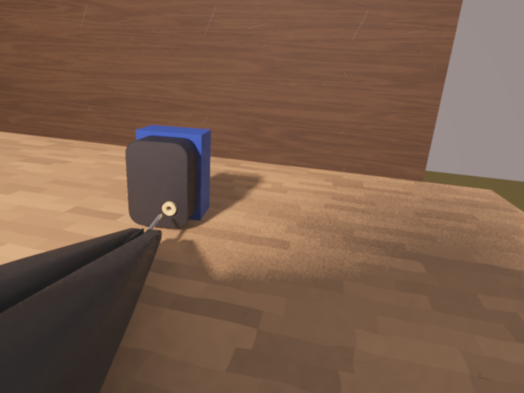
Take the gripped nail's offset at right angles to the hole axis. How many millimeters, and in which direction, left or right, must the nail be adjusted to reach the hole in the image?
2 mm, right
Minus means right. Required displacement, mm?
-2 mm
